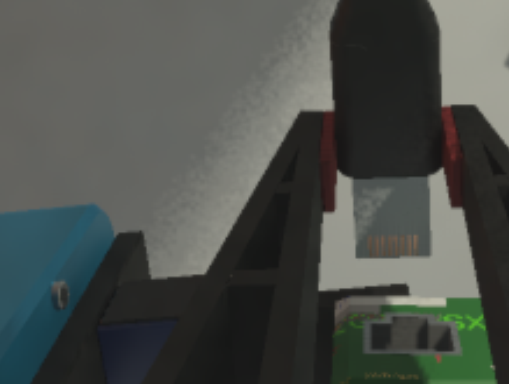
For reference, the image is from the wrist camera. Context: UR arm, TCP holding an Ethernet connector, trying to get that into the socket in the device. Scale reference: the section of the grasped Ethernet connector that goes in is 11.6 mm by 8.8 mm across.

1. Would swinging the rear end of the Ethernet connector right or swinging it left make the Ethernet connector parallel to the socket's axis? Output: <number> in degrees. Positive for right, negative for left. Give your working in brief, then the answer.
Tip at (392, 247)
30 mm back along its center line: (385, 69)
If it were straight, that would be at (393, 63)
The difference has a component of 7.8 px left
At about 6.68 px/mm, that's 7.8 / 6.68 = 1.2 mm
Its rear end leans asin(1.2 / 30) = 2° that way, so its tip points right
Final answer: 2
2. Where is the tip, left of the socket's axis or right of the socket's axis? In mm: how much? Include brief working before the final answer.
Tip at (392, 247), socket at (411, 337)
Gap along the axis ≈ 11.0 mm
Pushed straight in, it lands at (392, 311)
Its miss has a component of 18.9 px left
Scale that way ≈ 6.43 px/mm
Offset = 18.9 / 6.43 = 2.9 mm
Final answer: 2.9 mm left
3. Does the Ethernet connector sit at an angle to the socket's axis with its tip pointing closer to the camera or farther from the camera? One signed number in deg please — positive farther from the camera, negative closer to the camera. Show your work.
If it were straight, the Ethernet connector would be seen about 64° from end-on
It's seen about 59° from end-on
Its rear end leans 64 - 59 = 5° closer to the camera, so its tip points farther from the camera
Final answer: 5
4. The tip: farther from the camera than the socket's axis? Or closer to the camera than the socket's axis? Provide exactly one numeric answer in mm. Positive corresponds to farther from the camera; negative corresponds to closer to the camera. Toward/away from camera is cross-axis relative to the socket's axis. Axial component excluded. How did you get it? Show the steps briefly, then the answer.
Tip at (392, 247), socket at (411, 337)
Gap along the axis ≈ 11.0 mm
Pushed straight in, it lands at (392, 311)
Its miss has a component of 25.0 px farther from the camera
Scale that way ≈ 3.37 px/mm
Offset = 25.0 / 3.37 = 7.4 mm
Final answer: 7.4
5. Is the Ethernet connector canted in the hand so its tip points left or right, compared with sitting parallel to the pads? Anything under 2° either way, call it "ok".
ok
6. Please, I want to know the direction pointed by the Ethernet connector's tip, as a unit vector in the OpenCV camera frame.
[0.06, 0.96, 0.29]
